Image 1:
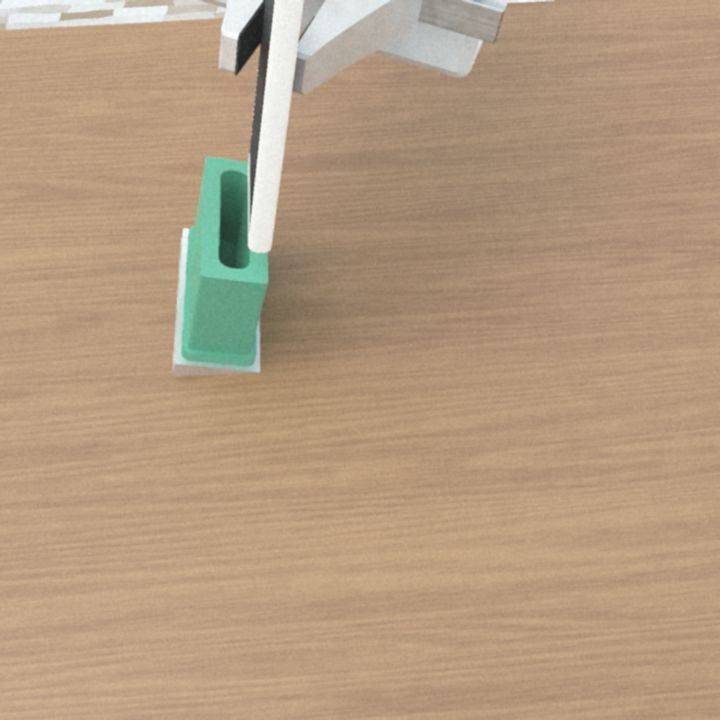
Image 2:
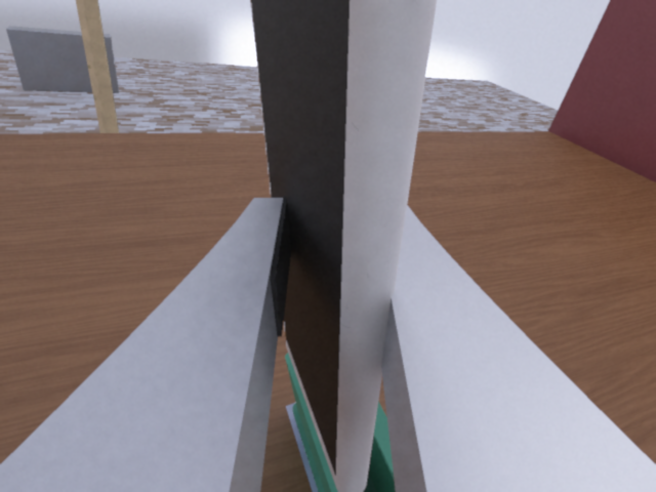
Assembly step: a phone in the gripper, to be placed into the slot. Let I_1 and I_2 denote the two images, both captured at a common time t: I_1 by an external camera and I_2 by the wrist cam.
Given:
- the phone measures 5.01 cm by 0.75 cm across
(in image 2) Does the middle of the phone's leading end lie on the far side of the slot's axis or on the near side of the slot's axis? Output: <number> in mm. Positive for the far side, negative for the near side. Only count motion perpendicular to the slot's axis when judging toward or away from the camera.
+3
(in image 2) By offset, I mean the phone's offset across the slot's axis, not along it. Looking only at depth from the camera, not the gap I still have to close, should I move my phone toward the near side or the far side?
Toward the near side.
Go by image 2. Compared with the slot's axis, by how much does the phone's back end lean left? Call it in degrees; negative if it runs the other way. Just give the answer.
-4
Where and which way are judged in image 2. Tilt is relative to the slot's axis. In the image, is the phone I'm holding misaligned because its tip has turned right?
No
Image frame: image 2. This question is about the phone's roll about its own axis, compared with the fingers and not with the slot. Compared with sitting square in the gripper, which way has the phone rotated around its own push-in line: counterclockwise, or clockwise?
It has rotated counterclockwise, by 21 degrees.
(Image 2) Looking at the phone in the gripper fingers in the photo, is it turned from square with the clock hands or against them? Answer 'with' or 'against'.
against
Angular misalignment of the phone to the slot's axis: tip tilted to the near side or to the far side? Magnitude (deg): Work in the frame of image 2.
Near side, 1°
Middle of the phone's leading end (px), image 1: (259, 203)
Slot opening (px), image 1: (235, 216)
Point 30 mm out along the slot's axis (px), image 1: (248, 148)
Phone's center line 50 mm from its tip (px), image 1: (273, 78)
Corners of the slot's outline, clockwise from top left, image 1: (221, 168), (249, 172), (250, 269), (218, 265)
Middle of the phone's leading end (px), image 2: (320, 403)
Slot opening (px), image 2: (350, 427)
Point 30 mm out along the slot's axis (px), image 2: (345, 370)
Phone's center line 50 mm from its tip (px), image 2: (317, 273)
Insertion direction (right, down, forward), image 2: [0.07, 0.76, 0.64]
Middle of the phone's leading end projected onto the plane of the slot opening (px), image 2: (323, 422)
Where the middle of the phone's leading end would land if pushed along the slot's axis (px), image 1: (254, 227)
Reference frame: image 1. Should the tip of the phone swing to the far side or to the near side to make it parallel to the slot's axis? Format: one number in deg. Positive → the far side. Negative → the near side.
0
